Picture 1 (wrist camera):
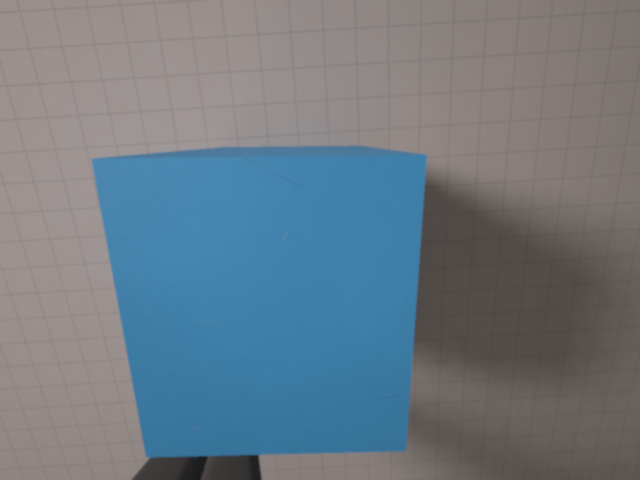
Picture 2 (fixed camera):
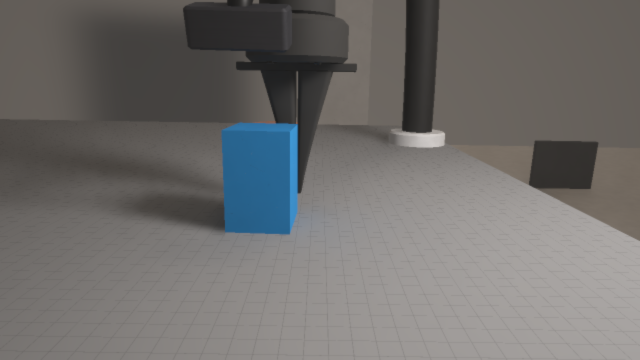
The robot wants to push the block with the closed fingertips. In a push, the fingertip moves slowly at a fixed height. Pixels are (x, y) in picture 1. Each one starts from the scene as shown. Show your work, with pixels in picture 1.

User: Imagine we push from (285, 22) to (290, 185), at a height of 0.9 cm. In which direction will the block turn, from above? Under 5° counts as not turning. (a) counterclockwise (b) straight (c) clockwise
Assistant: Center of mass: (286, 253)
The line of the push goes through the center of mass.
That leaves almost no lever to turn it.
Answer: b

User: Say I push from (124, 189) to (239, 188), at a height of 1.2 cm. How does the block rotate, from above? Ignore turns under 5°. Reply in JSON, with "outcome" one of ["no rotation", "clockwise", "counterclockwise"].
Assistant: Center of mass: (286, 253)
Looking along the push, its line passes 1.3 cm left of the center of mass.
Pushing on the left turns it clockwise.
Answer: {"outcome": "clockwise"}

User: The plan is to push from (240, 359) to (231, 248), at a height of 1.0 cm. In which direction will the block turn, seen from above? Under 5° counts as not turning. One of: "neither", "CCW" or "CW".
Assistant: Center of mass: (286, 253)
Looking along the push, its line passes 1.9 cm left of the center of mass.
Pushing on the left turns it clockwise.
Answer: CW
